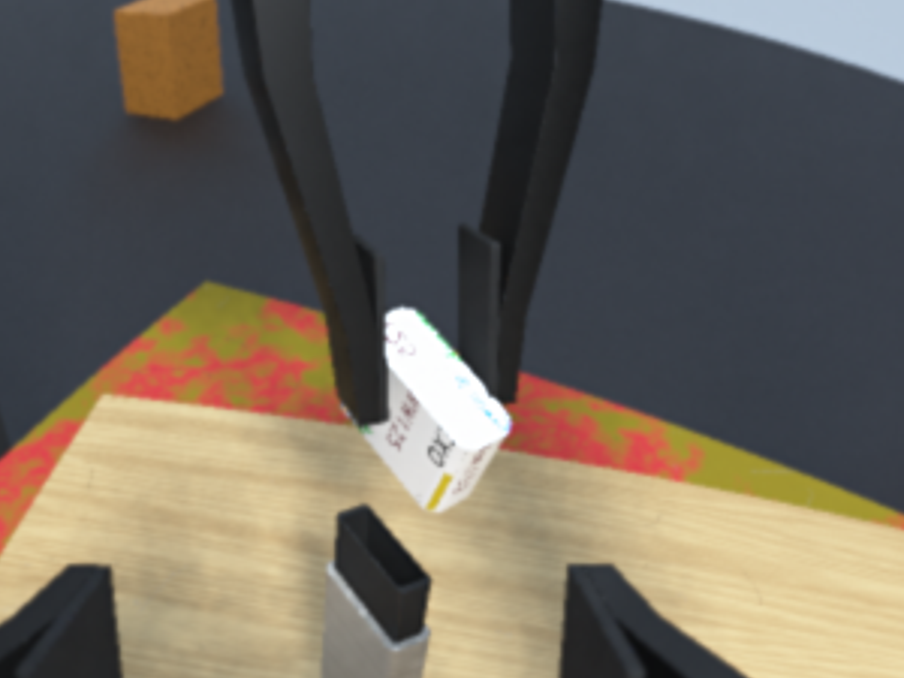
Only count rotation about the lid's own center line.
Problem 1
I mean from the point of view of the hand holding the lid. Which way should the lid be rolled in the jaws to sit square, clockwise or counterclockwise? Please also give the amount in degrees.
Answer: Clockwise, 21°
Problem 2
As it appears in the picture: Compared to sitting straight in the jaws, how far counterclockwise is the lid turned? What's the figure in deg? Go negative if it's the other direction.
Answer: 21
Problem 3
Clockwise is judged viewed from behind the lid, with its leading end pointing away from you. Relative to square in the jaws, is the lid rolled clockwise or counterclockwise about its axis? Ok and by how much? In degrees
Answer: Counterclockwise, 21°
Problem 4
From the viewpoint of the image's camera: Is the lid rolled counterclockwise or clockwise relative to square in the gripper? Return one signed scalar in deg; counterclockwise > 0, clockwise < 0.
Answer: 21
